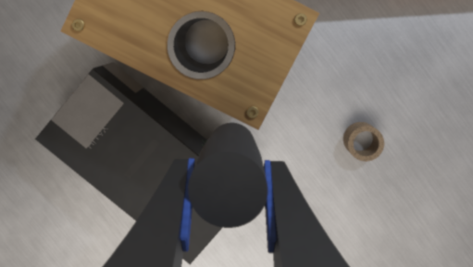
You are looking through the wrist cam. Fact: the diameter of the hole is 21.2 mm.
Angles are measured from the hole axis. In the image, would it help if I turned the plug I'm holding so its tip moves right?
No
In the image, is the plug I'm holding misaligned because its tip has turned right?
Yes
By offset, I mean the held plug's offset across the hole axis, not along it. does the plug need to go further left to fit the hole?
yes
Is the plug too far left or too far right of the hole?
right
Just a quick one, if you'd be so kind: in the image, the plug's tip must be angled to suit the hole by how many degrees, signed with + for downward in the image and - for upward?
+2°
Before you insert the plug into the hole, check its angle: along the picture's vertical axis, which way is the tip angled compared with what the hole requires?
Up
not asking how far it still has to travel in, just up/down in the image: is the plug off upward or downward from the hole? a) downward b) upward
a
